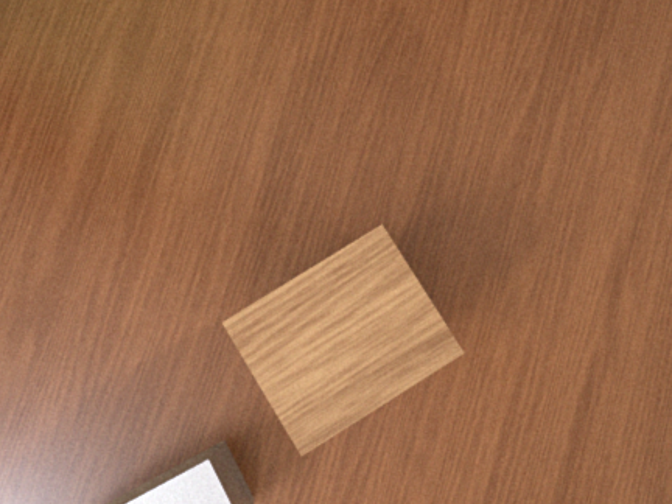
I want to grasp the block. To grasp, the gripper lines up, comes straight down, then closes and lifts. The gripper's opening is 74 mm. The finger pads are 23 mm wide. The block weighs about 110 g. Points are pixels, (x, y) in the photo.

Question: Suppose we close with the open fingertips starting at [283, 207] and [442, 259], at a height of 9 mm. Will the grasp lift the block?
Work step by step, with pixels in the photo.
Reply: Way in: clear.
The fingers overlap it by 44 mm from their tips.
They meet a corner or a slope.
That's too steep for friction to hold.
Answer: No.
